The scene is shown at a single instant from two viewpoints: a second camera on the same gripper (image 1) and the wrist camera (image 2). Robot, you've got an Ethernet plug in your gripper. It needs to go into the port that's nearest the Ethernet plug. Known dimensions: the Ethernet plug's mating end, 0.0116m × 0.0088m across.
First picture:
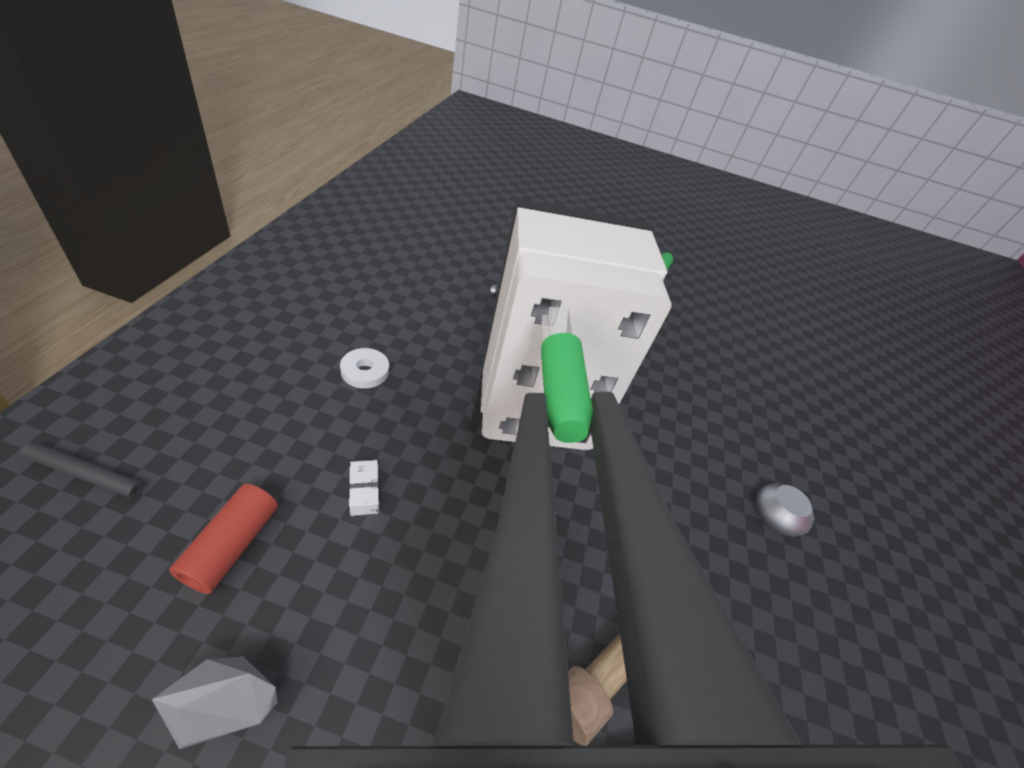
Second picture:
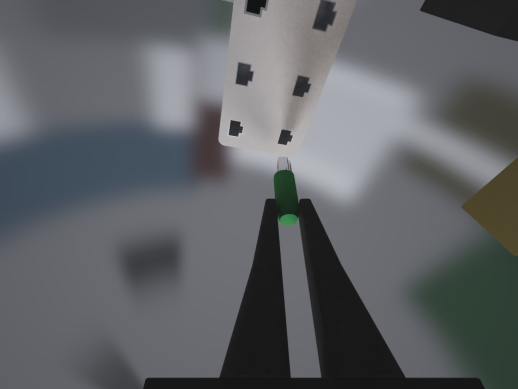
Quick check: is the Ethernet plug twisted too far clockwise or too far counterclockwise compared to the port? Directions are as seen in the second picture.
counterclockwise

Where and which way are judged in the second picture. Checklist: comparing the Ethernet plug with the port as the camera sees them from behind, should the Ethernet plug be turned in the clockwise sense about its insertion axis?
Yes

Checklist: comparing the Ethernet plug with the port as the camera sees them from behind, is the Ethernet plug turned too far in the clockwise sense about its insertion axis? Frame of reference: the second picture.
No

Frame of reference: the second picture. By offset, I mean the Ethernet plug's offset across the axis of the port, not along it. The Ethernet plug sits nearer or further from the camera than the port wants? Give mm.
Further, 9.5 mm.

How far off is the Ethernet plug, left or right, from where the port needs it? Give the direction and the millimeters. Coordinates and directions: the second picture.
4.1 mm left
